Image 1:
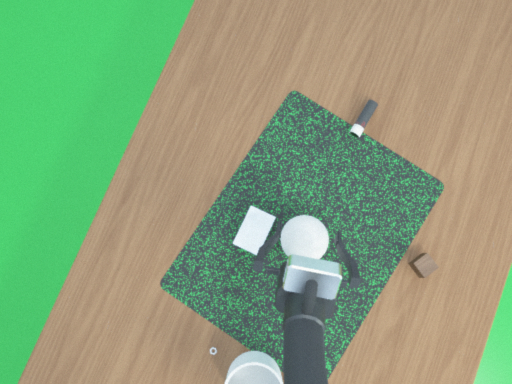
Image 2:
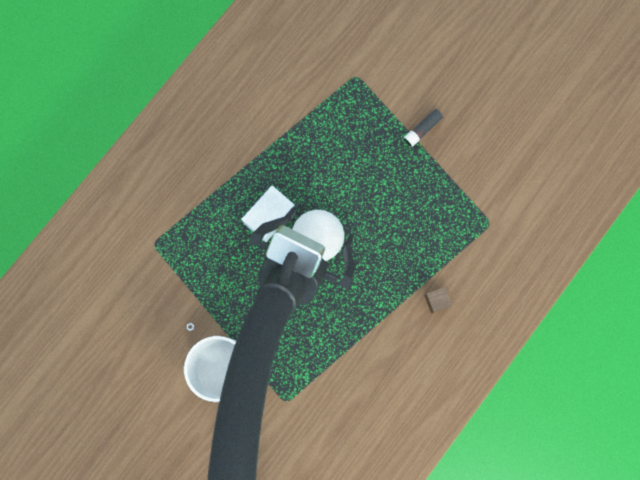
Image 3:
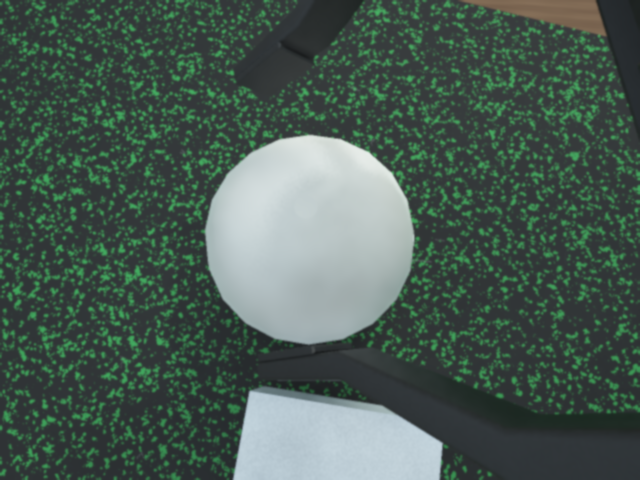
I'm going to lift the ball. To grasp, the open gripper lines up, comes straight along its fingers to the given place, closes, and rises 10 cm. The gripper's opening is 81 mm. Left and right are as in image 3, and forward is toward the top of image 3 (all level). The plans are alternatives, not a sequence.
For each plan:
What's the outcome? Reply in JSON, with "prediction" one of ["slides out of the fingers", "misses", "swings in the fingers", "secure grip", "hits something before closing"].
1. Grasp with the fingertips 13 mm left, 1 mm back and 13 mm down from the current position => {"prediction": "slides out of the fingers"}
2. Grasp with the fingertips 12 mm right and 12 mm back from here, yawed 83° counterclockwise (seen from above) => {"prediction": "slides out of the fingers"}
